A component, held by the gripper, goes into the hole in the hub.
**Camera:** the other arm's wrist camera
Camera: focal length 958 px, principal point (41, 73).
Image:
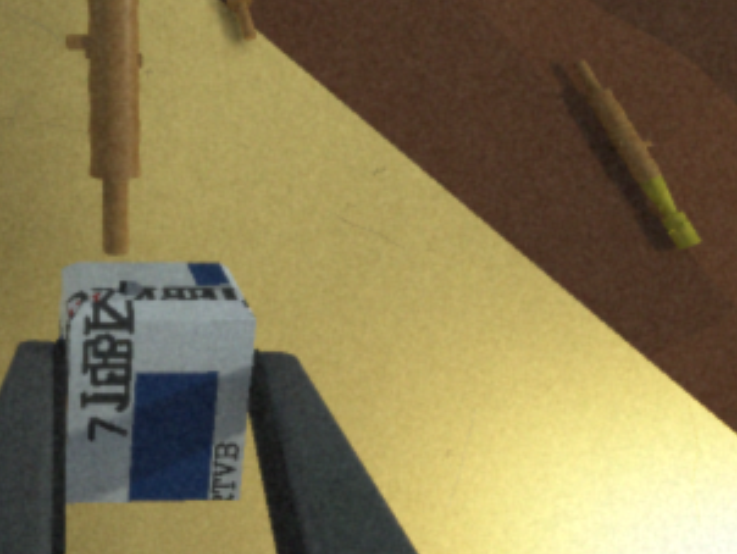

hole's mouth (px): (128, 287)
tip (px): (115, 251)
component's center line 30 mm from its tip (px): (113, 52)
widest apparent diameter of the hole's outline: 31 px
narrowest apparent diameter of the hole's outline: 14 px
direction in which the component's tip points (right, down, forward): [0.02, 0.99, 0.13]
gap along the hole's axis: 3.0 mm
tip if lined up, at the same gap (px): (129, 268)
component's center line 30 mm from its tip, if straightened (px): (125, 57)
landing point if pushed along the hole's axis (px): (114, 270)
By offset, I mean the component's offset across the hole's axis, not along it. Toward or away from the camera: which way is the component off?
Away from the camera
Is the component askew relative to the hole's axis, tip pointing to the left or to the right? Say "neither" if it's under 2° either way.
right
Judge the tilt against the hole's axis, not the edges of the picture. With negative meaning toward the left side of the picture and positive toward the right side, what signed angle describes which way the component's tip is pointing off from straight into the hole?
+3°
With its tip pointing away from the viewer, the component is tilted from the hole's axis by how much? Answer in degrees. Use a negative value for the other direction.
-7
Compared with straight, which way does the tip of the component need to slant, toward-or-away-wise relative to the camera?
Away from the camera
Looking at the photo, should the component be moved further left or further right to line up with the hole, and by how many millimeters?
Further right, 2.1 mm
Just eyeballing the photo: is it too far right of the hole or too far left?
It's too far left.
